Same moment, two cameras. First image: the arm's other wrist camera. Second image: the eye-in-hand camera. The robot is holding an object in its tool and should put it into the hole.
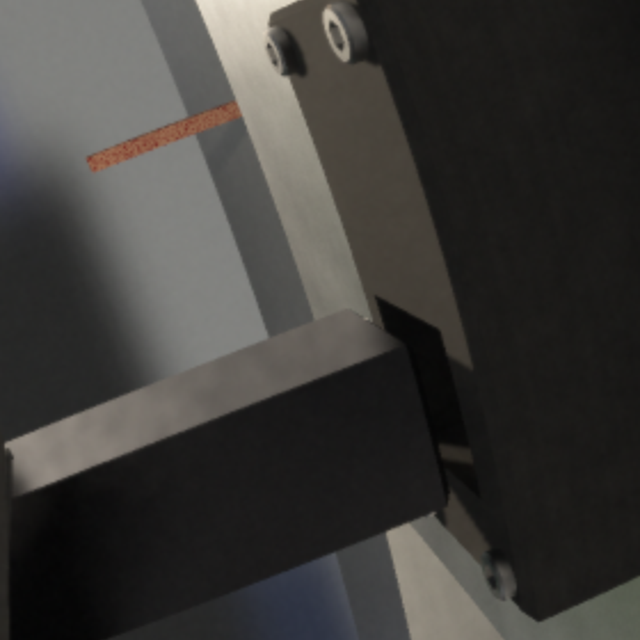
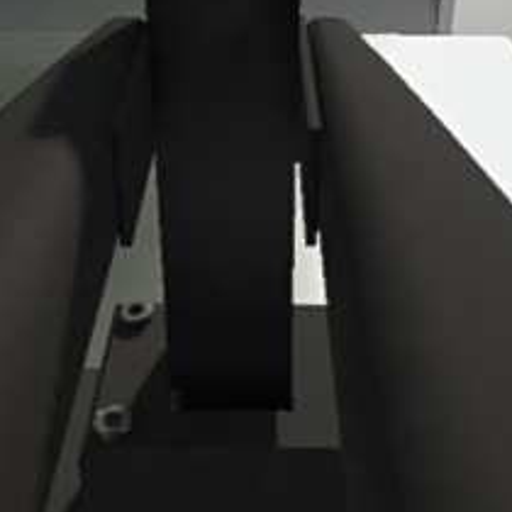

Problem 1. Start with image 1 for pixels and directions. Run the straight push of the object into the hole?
Yes. It's lined up and straight, so guide it straight in.

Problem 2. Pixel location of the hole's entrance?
(427, 391)

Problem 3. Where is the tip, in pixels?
(404, 399)

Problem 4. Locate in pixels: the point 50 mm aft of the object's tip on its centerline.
(53, 536)

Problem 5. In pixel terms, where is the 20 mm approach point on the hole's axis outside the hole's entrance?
(290, 445)

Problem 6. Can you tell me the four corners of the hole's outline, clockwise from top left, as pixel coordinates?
(373, 294), (440, 329), (481, 500), (415, 441)

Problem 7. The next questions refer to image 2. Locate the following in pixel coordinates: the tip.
(232, 348)

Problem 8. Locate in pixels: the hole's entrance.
(232, 362)

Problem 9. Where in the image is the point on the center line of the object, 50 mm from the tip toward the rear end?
(228, 124)

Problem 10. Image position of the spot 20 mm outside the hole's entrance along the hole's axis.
(231, 281)

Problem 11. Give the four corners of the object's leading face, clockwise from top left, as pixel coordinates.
(186, 312), (282, 312), (284, 389), (176, 389)

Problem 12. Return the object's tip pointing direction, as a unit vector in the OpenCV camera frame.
[0.00, 0.91, 0.40]

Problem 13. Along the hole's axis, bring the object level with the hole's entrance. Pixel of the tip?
(232, 360)

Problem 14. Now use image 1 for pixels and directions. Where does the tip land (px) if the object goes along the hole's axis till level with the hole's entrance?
(426, 390)
